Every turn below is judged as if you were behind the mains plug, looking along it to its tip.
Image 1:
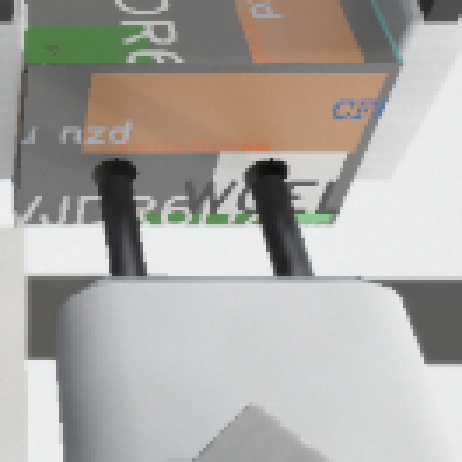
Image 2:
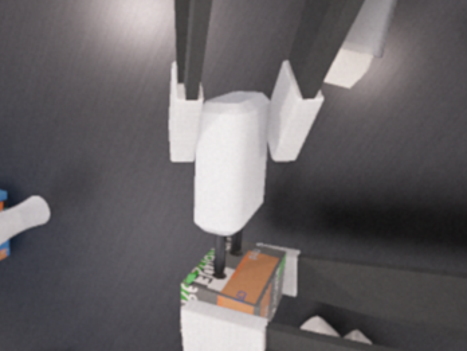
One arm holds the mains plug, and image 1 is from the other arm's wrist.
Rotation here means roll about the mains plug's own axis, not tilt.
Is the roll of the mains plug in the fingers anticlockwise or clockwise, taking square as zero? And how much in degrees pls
Clockwise, 32°
